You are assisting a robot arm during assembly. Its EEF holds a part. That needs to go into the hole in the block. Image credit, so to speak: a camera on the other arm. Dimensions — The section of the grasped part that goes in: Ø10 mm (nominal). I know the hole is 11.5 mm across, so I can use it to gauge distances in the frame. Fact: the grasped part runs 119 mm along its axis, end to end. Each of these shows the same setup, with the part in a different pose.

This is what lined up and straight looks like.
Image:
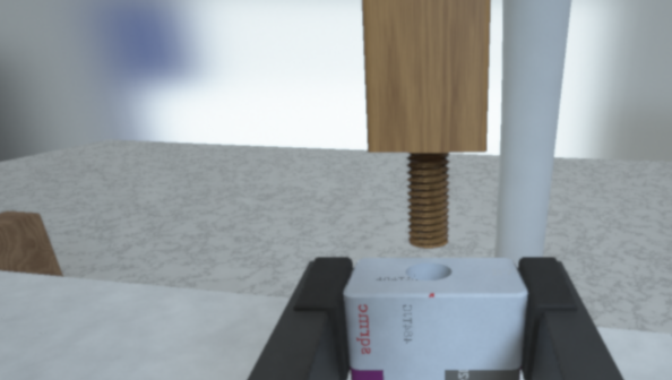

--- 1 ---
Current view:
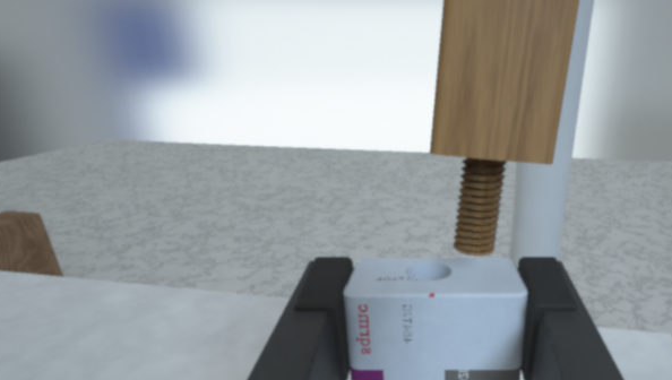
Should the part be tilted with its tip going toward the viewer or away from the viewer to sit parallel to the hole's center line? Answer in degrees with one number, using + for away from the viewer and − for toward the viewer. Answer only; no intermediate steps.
-1
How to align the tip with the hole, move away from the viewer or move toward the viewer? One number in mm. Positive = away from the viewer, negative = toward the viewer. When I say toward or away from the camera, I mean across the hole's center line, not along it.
2.7
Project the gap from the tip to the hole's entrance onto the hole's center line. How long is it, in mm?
7.1 mm

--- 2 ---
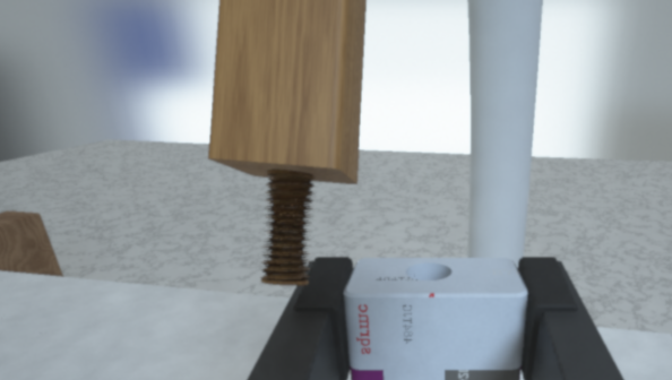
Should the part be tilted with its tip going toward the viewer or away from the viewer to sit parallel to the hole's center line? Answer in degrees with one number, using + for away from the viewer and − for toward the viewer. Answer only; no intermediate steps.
18
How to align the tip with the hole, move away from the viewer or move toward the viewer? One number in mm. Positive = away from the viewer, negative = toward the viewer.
11.8
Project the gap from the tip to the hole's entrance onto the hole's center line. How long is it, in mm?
4.5 mm
